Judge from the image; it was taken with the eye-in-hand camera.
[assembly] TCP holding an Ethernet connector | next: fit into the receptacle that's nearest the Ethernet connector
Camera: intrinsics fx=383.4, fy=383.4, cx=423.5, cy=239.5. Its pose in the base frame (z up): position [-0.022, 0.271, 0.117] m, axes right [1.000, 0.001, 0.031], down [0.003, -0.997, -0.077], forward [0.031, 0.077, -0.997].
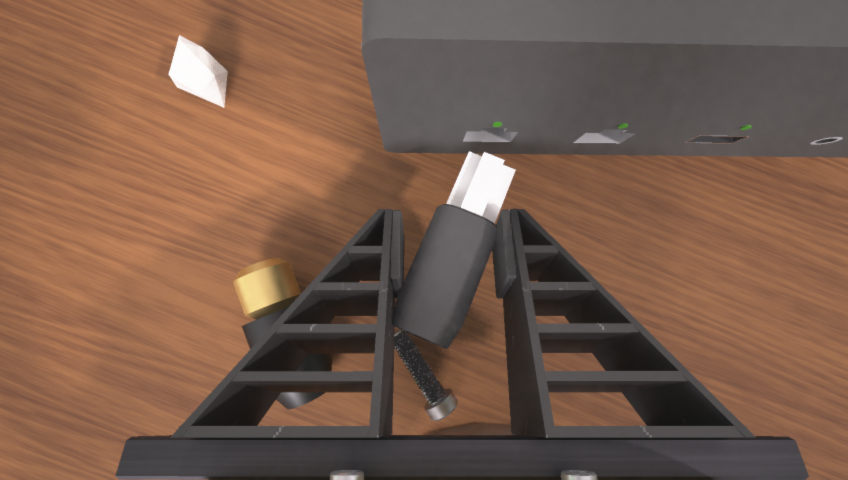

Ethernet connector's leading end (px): (489, 166)
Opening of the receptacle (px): (489, 136)
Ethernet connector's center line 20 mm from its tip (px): (459, 239)
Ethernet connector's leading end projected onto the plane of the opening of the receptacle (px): (489, 135)
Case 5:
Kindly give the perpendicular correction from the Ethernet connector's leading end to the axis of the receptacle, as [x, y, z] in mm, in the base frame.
[0.3, 0.0, -1.2]
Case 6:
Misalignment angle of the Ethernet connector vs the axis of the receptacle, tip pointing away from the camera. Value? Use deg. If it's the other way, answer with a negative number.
16
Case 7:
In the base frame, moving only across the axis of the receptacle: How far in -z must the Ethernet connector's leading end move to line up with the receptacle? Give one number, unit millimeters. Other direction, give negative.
1.2
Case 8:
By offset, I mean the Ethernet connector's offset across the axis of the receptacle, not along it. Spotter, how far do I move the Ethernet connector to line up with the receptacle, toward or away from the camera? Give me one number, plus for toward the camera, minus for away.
-1.2 mm
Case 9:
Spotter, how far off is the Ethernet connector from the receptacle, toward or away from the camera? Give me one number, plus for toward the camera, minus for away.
+1.2 mm
